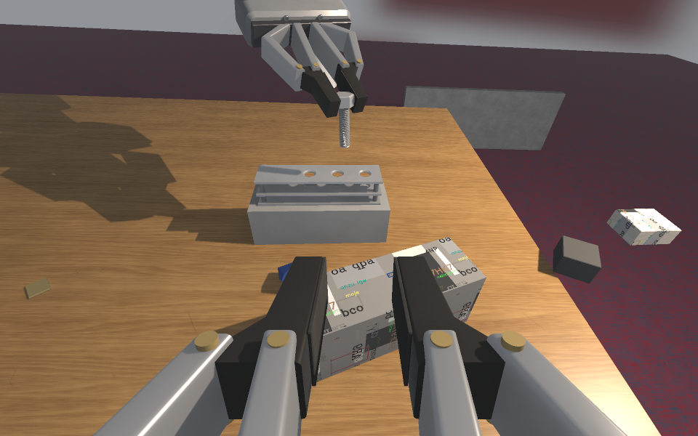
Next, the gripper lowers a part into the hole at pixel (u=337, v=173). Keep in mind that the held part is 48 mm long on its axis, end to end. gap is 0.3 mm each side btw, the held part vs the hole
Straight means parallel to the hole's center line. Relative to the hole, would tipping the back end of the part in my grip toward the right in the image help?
Yes
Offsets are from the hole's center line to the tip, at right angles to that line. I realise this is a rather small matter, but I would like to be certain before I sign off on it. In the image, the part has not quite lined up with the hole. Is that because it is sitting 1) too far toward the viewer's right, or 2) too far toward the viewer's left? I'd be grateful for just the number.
1
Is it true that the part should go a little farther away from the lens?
Yes
